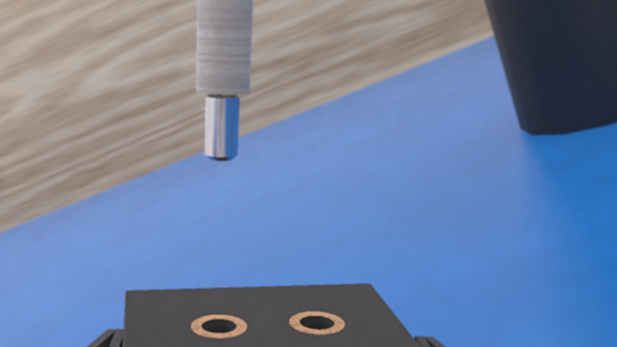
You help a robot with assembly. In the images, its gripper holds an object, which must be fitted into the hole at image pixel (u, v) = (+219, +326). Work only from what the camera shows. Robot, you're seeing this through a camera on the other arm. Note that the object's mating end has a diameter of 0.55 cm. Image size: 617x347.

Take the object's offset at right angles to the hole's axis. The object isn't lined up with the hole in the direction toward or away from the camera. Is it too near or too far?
Too far
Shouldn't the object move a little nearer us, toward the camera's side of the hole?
Yes
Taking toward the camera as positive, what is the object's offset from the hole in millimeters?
-6.8 mm
